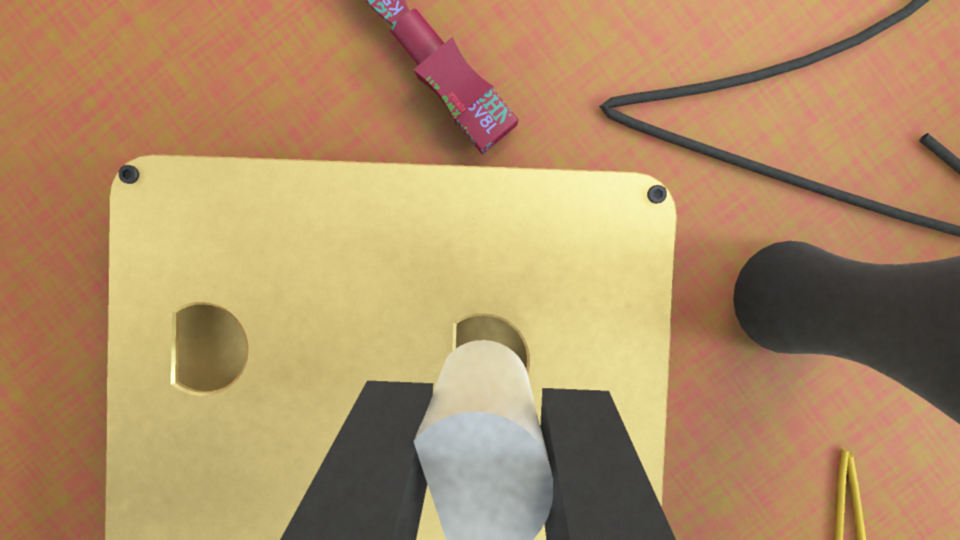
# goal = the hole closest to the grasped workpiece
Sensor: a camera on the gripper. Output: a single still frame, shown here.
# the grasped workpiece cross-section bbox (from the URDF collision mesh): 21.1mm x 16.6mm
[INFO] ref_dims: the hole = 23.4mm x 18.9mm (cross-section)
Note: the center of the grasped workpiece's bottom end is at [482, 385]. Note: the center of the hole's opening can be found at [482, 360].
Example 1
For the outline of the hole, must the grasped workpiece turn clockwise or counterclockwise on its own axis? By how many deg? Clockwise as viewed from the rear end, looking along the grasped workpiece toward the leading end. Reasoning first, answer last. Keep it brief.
Across its leading end, its midline runs from [448, 396] to [517, 375]
Matched to the hole, that would run from [446, 384] to [519, 387]
So it's rolled about 20° counterclockwise
Final answer: Clockwise, 20°

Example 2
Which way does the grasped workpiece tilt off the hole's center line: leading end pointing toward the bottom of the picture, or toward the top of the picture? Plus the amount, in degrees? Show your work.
Leading end at [482, 385]
50 mm back along its center line: [478, 452]
If it were straight, that would be at [478, 452]
The difference has a component of 0.0 px toward the bottom of the picture
At about 6.25 px/mm, that's 0.0 / 6.25 = 0.0 mm
Its rear end leans asin(0.0 / 50) = 0° that way
Final answer: 0°

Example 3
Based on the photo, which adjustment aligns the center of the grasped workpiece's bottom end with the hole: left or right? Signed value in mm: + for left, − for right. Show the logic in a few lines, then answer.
Leading end at [482, 385], hole at [482, 360]
Gap along the axis ≈ 21.8 mm
Pushed straight in, it lands at [484, 368]
Its miss has a component of 1.8 px right
Scale that way ≈ 3.85 px/mm
Offset = 1.8 / 3.85 = 0.5 mm
Final answer: 0.5
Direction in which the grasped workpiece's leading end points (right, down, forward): [0.02, -0.05, 1.00]
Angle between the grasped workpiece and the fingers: 8°
